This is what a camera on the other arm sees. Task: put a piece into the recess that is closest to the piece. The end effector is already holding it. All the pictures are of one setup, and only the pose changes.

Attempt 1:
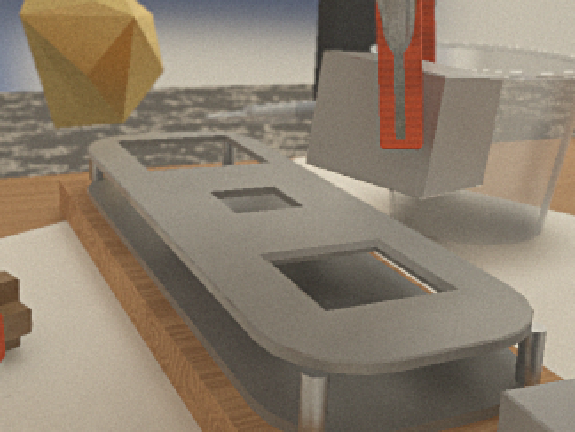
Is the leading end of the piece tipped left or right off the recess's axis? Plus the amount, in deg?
5.8 deg left

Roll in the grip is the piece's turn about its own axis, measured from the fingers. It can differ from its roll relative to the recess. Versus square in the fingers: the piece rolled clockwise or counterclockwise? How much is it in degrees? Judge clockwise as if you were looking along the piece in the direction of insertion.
25.1 deg clockwise

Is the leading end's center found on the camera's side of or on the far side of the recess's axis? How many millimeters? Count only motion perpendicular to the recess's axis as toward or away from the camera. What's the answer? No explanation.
0.6 mm to the camera's side

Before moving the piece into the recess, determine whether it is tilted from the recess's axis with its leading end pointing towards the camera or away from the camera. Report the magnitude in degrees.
3.6 deg towards

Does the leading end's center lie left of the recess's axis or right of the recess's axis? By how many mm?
7.1 mm right

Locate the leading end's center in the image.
(395, 175)

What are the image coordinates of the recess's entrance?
(354, 271)

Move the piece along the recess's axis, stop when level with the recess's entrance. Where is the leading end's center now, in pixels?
(387, 275)

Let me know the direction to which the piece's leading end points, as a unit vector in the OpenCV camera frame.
[-0.16, 0.97, 0.17]

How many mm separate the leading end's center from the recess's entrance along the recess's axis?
21.9 mm

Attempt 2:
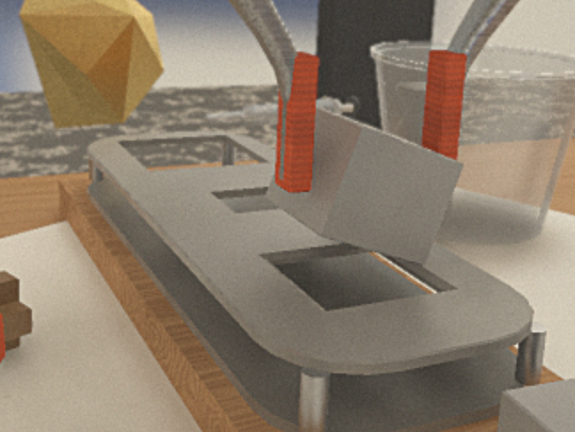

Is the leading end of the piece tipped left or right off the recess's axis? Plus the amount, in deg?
17.3 deg left

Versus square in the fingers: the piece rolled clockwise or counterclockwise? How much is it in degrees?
0.1 deg counterclockwise

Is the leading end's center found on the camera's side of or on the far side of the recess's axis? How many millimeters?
4.8 mm to the far side

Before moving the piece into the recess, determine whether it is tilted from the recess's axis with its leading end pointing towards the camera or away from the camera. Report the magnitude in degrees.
11.0 deg towards

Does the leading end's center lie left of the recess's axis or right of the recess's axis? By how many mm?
3.3 mm left

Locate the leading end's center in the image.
(342, 231)

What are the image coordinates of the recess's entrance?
(354, 271)

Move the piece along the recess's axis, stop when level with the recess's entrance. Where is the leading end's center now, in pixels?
(340, 261)

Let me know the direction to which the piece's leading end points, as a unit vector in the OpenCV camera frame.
[-0.36, 0.93, 0.05]

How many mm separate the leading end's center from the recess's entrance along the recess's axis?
7.0 mm

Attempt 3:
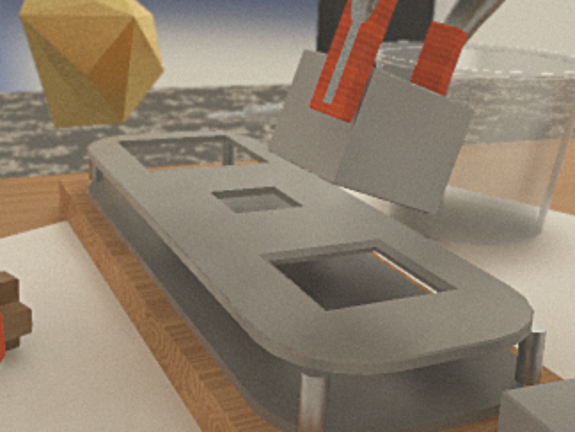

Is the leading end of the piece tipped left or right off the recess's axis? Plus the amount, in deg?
16.5 deg left

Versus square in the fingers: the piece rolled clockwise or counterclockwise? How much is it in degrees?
26.8 deg clockwise

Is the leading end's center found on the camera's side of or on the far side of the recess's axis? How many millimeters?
0.9 mm to the far side

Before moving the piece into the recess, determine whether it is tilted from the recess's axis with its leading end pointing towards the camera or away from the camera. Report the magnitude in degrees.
11.5 deg towards

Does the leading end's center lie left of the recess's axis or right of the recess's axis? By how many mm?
2.4 mm left

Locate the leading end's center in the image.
(348, 182)

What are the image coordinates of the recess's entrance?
(354, 271)

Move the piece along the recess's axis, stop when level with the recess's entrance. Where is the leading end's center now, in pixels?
(343, 268)

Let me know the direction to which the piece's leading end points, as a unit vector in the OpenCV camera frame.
[-0.35, 0.94, 0.04]

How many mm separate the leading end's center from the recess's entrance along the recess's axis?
19.2 mm
